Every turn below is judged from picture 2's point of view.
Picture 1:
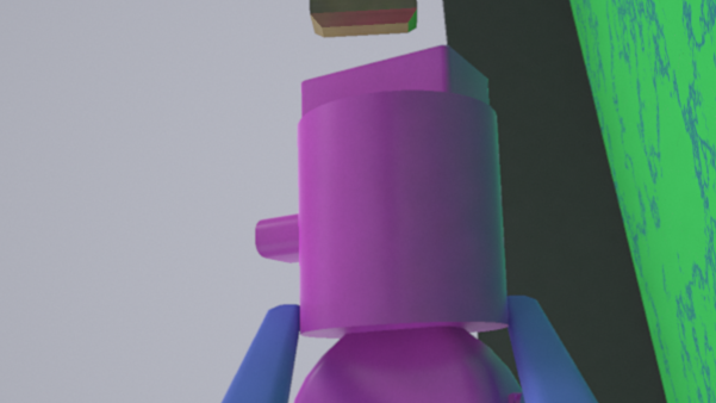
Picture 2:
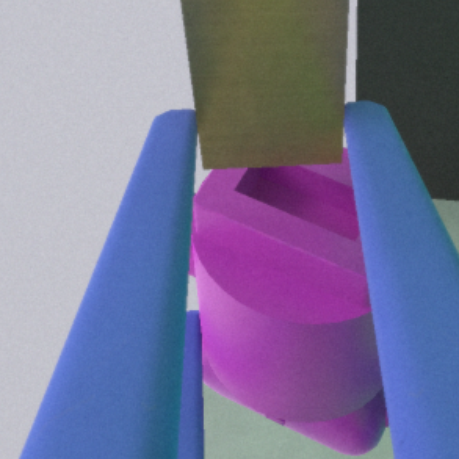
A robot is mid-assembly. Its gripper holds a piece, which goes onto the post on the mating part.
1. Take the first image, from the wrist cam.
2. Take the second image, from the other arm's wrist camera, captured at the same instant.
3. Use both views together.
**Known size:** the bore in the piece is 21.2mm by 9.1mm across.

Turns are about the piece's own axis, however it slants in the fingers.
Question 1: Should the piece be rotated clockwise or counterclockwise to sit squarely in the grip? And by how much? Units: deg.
Counterclockwise, 28.6°

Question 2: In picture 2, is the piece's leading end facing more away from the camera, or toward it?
Toward
